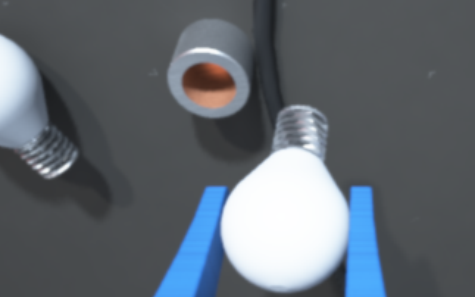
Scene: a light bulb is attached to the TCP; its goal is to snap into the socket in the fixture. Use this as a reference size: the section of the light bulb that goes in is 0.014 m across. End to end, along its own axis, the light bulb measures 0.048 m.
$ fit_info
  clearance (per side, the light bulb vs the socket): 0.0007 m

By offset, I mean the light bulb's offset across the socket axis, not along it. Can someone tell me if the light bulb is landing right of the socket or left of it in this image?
It's landing right of it.
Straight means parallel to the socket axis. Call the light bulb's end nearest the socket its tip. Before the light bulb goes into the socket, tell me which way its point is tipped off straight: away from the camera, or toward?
Toward
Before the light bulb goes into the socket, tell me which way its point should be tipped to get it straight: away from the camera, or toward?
Away
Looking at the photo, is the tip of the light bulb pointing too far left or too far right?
It's pointing too far right.
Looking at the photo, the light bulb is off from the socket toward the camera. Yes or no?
Yes
